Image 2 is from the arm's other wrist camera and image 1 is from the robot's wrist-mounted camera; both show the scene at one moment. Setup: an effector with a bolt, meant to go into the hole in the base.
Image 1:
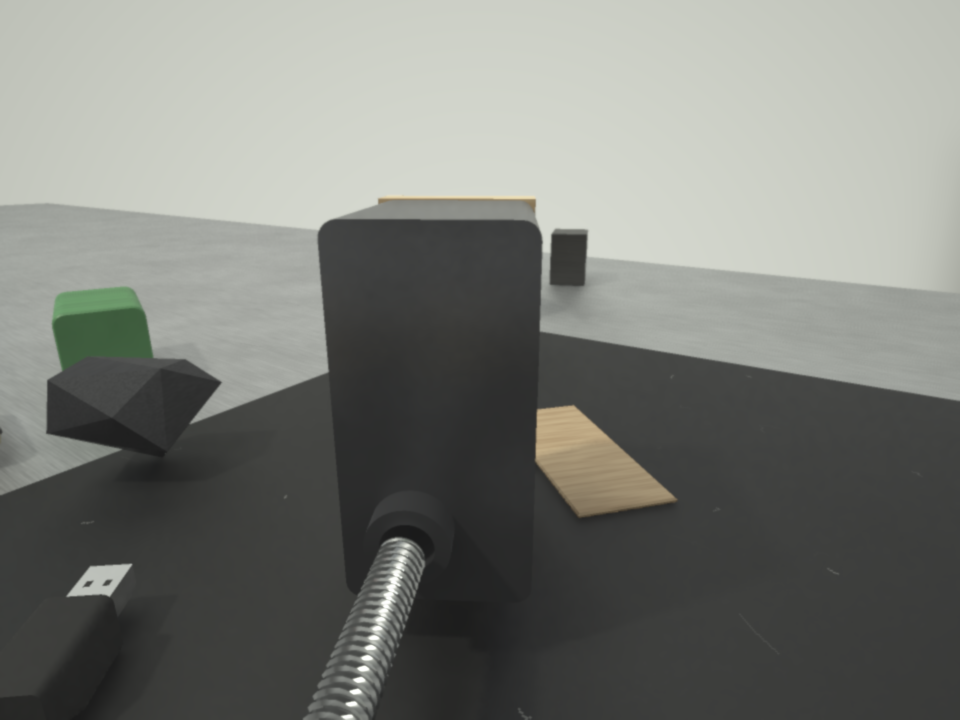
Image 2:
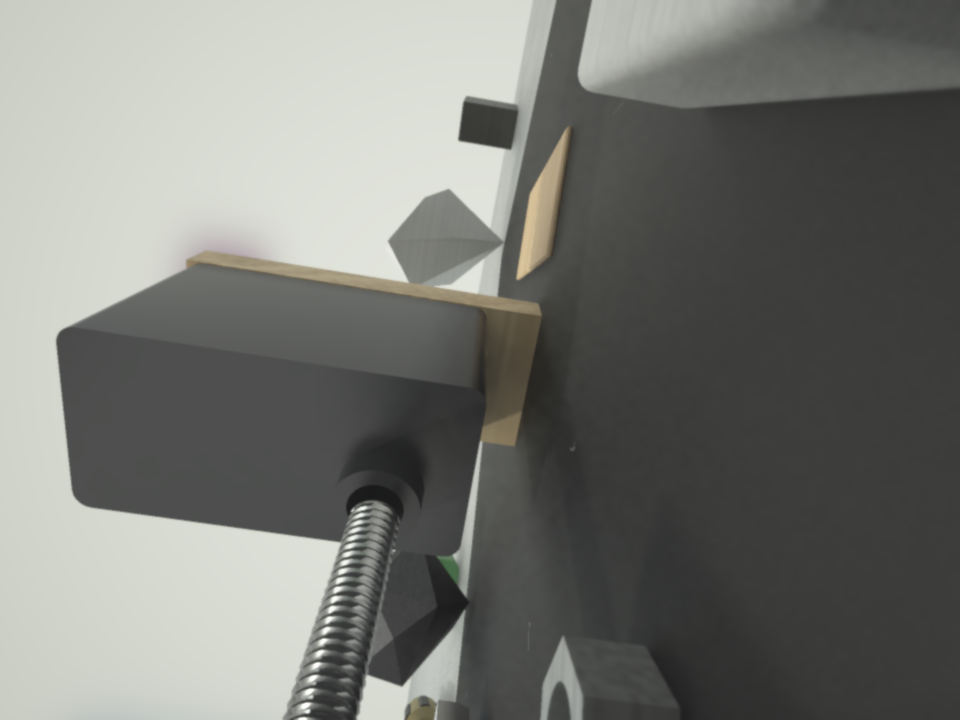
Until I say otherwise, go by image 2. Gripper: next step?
Swing the bolt's tail end 4° nearer to the camera, pivoting on its tip. Then slide it straight in.

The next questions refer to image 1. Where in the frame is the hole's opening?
(406, 549)

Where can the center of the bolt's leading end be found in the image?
(402, 556)

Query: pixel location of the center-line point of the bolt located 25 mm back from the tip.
(352, 684)

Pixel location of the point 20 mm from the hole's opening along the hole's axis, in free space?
(381, 641)

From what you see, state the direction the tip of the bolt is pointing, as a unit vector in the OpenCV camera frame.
[0.12, -0.32, 0.94]

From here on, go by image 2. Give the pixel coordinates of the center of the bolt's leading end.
(374, 518)

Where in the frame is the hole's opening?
(375, 509)

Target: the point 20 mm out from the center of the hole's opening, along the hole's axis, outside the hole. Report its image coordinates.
(347, 602)

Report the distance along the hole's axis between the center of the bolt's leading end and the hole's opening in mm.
1.6 mm

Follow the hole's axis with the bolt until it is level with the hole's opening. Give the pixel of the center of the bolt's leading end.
(376, 512)

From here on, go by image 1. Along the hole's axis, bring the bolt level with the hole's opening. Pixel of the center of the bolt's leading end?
(403, 550)
